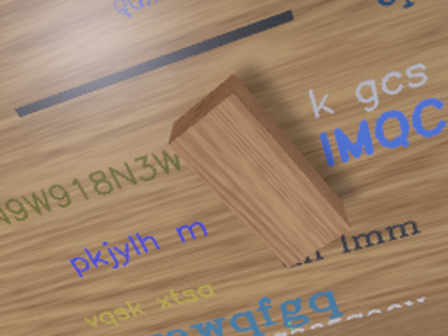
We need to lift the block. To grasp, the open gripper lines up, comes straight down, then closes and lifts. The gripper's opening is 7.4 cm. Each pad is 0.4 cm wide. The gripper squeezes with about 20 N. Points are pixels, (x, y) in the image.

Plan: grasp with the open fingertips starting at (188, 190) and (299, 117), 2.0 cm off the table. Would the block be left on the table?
No.
